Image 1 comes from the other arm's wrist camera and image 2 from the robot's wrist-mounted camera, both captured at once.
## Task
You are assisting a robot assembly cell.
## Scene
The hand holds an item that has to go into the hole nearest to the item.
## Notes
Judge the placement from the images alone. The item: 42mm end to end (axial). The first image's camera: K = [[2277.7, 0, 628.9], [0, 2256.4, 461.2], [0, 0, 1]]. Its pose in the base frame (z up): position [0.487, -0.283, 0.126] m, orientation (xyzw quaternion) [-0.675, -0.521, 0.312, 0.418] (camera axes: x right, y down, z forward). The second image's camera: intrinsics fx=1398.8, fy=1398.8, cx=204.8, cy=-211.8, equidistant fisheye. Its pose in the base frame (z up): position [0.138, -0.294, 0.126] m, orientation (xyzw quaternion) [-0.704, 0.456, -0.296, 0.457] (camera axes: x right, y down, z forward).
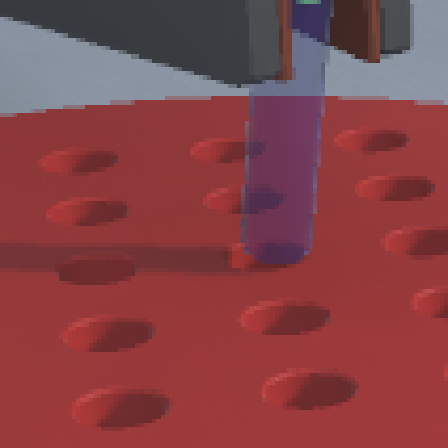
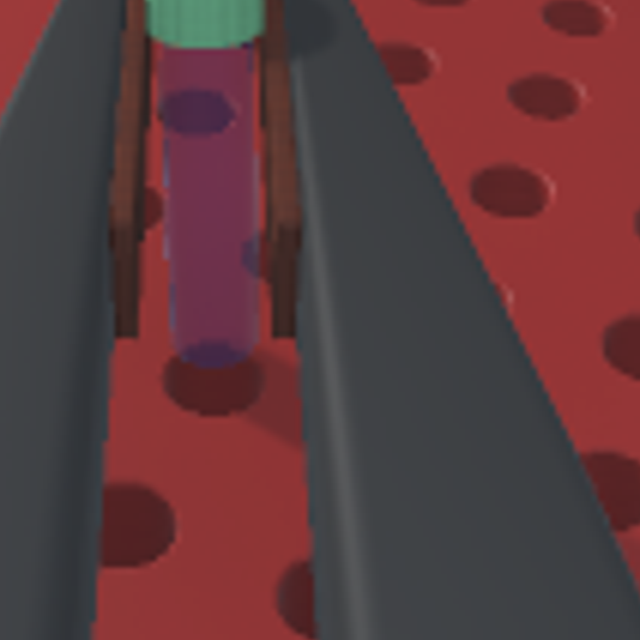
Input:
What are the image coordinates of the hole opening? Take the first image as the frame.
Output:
(263, 254)

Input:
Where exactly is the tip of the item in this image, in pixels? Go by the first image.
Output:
(275, 248)

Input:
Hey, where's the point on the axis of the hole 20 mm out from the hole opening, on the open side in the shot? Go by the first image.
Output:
(254, 99)

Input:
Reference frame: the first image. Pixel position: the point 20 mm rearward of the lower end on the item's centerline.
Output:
(286, 101)

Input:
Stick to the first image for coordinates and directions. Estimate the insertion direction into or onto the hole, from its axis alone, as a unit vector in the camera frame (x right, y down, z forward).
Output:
[-0.02, 0.89, 0.46]

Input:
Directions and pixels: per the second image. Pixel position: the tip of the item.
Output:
(214, 345)

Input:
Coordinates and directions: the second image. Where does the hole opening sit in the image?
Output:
(214, 378)

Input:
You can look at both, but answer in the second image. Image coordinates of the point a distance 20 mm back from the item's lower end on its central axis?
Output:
(209, 172)

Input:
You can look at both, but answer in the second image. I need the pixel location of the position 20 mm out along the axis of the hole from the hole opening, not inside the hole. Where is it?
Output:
(215, 231)

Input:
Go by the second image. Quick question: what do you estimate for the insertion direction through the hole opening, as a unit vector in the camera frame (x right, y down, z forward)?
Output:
[0.00, 0.91, 0.41]

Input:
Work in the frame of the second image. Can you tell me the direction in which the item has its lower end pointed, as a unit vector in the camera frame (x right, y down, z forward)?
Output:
[0.02, 0.97, 0.23]

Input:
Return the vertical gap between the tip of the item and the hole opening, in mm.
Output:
2

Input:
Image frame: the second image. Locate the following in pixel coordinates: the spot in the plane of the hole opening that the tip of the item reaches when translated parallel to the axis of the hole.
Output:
(214, 357)

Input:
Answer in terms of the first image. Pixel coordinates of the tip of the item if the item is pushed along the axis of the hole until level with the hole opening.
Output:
(276, 261)

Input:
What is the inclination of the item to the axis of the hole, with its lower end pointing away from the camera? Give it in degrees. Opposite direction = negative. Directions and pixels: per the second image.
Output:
-10.8

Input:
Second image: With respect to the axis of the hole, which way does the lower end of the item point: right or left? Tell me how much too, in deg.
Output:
1.4° right

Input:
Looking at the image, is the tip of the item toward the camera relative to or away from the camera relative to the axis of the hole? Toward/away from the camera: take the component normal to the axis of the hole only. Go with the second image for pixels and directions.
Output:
away

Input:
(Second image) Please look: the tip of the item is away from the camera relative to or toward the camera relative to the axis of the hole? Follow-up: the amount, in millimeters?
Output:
3 mm away

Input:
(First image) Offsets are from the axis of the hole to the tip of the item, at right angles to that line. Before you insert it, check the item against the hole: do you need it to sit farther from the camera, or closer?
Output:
Farther

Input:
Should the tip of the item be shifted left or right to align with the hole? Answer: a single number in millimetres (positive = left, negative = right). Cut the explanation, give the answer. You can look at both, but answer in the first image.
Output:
1

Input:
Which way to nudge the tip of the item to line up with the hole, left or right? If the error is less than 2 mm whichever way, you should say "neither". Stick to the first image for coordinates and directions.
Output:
neither
